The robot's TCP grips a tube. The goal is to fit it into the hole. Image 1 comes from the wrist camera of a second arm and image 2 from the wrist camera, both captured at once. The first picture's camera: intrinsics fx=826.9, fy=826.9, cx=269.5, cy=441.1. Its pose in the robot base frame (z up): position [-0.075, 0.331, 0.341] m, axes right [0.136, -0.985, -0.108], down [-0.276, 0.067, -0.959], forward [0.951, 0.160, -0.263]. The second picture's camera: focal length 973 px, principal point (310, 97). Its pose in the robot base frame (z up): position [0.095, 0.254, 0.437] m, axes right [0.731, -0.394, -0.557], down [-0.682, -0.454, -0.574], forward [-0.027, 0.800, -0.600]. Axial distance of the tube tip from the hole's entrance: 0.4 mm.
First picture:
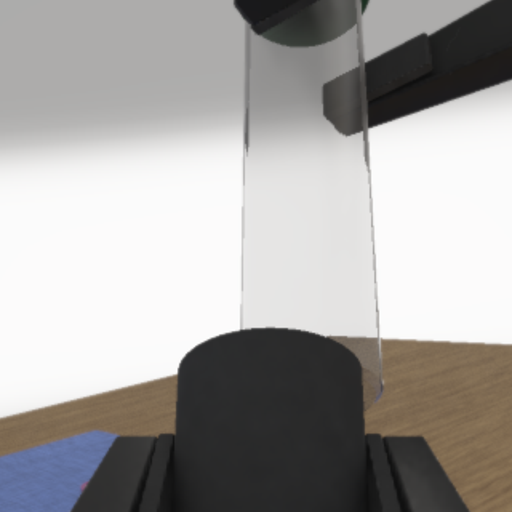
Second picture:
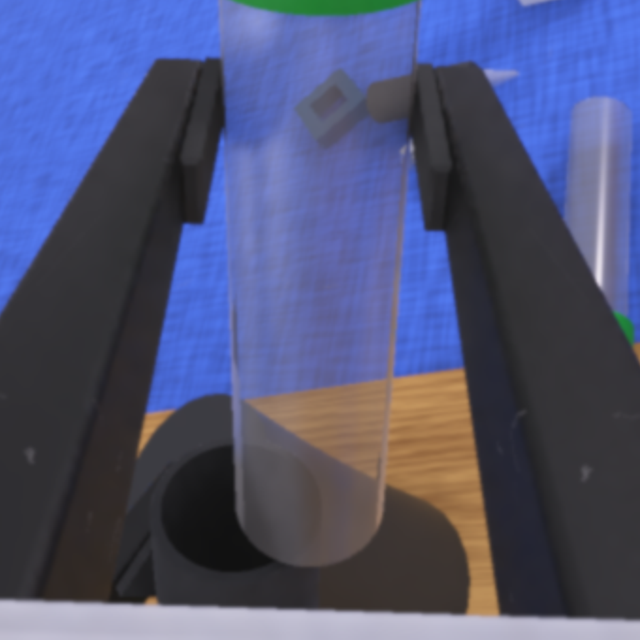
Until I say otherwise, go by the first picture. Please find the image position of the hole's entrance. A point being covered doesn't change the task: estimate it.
(269, 372)
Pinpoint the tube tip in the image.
(310, 398)
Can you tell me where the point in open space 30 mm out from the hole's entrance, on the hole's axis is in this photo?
(269, 203)
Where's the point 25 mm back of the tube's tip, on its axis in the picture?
(308, 261)
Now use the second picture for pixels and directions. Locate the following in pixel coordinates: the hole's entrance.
(236, 504)
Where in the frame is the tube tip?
(309, 504)
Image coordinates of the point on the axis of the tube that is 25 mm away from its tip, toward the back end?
(311, 384)
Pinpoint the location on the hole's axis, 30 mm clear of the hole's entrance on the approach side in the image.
(232, 357)
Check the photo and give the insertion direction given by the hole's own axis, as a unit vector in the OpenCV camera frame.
[-0.02, 0.87, 0.49]
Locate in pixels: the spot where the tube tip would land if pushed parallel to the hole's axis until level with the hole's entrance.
(309, 506)
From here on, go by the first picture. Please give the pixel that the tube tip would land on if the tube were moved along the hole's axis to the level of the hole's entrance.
(310, 400)
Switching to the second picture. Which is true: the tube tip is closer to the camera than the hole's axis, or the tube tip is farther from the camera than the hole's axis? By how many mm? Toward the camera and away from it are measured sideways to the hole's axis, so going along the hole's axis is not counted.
0.6 mm closer
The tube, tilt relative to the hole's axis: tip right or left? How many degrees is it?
0 degrees
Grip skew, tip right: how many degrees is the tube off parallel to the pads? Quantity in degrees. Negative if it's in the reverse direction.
0
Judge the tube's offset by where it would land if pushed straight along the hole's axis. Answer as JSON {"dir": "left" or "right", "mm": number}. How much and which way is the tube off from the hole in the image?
{"dir": "right", "mm": 11.1}
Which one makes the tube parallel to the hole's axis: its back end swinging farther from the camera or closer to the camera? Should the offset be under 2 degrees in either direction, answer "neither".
neither
